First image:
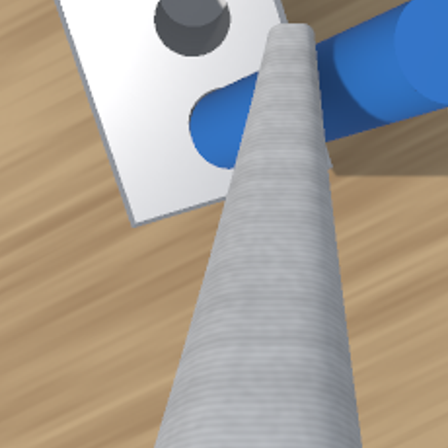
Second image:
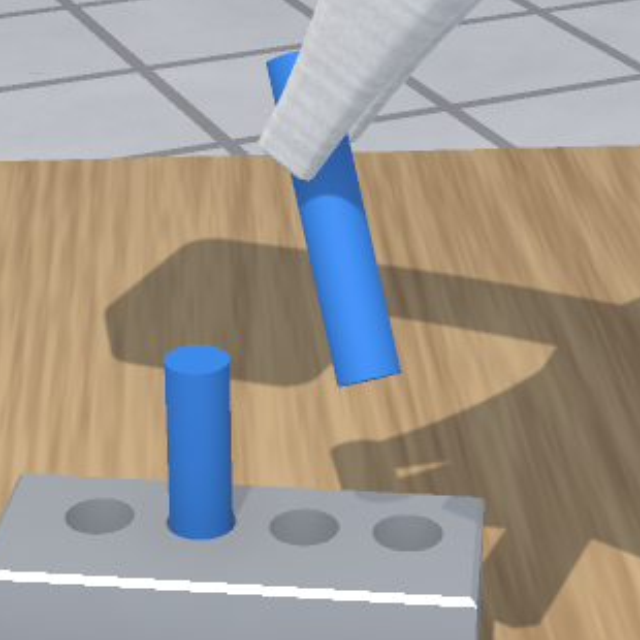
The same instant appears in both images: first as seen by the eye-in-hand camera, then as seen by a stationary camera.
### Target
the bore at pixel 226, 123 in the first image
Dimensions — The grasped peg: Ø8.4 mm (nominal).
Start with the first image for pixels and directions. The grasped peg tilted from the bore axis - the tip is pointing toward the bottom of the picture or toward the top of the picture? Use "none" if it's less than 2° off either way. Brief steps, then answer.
Tip at (227, 129)
30 mm back along its center line: (361, 79)
If it were straight, that would be at (234, 231)
The difference has a component of 136.7 px toward the top of the picture
At about 11.77 px/mm, that's 136.7 / 11.77 = 11.6 mm
Its tail end leans asin(11.6 / 30) = 23° that way, so its tip points toward the bottom of the picture
Answer: Down

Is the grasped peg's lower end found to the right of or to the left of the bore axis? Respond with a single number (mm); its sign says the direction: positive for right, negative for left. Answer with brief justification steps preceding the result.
Tip at (227, 129), bore at (226, 123)
Gap along the axis ≈ 21.6 mm
Pushed straight in, it lands at (224, 80)
Its miss has a component of 2.0 px left
Scale that way ≈ 8.11 px/mm
Offset = 2.0 / 8.11 = 0.2 mm
Answer: -0.2

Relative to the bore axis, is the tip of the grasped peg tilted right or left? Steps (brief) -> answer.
Tip at (227, 129)
30 mm back along its center line: (361, 79)
If it were straight, that would be at (234, 231)
The difference has a component of 128.6 px right
At about 12.22 px/mm, that's 128.6 / 12.22 = 10.5 mm
Its tail end leans asin(10.5 / 30) = 20° that way, so its tip points left
Answer: Left

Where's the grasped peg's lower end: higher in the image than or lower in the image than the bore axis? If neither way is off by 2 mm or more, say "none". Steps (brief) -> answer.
Tip at (227, 129), bore at (226, 123)
Gap along the axis ≈ 21.6 mm
Pushed straight in, it lands at (224, 80)
Its miss has a component of 43.5 px toward the top of the picture
Scale that way ≈ 7.87 px/mm
Offset = 43.5 / 7.87 = 5.5 mm
Answer: Higher
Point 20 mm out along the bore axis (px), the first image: (229, 174)
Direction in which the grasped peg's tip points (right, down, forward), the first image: [-0.35, 0.24, 0.91]
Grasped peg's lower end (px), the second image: (369, 380)
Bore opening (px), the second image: (407, 532)
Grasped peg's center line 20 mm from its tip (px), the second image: (336, 229)
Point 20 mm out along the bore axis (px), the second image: (410, 398)
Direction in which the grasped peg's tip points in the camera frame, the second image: [0.22, 0.97, -0.09]
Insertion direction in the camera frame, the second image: [0.00, 0.91, 0.40]
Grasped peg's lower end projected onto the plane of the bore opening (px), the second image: (368, 525)

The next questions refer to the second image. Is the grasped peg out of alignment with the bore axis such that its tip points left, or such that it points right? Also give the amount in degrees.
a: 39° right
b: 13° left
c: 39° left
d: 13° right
d
